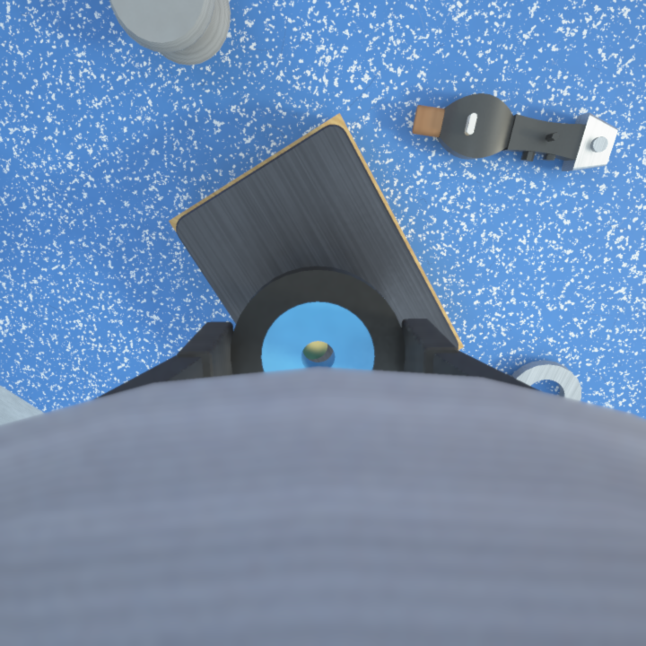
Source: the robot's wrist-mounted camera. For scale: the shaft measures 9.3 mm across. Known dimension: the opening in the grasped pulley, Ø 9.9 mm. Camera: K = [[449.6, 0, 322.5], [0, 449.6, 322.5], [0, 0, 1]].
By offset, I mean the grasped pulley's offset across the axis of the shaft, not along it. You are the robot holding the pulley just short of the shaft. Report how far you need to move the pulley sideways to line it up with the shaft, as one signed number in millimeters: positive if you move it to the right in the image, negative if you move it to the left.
-1.6 mm
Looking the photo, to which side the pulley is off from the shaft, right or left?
Right
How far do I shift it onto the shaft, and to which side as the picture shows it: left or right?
1.6 mm to the left
